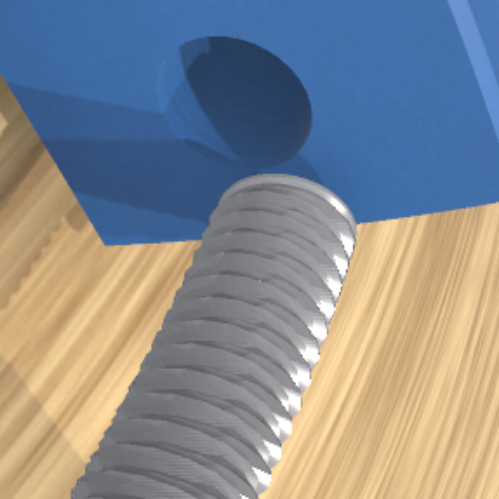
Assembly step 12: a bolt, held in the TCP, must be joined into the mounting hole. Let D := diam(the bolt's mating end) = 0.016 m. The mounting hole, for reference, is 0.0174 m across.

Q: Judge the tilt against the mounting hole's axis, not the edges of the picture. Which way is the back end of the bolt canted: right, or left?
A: It's canted right.
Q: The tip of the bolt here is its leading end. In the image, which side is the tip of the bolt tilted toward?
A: Left
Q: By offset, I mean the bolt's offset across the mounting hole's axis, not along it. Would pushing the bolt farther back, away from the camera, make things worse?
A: Yes
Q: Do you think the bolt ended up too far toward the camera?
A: No
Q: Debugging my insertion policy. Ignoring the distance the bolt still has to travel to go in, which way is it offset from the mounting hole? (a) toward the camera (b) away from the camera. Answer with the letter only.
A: b
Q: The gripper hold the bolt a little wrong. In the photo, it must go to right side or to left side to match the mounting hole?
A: Left side
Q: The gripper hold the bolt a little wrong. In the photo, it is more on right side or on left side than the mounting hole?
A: Right side
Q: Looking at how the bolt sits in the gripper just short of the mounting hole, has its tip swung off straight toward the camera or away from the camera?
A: Its tip has swung 2° toward the camera.
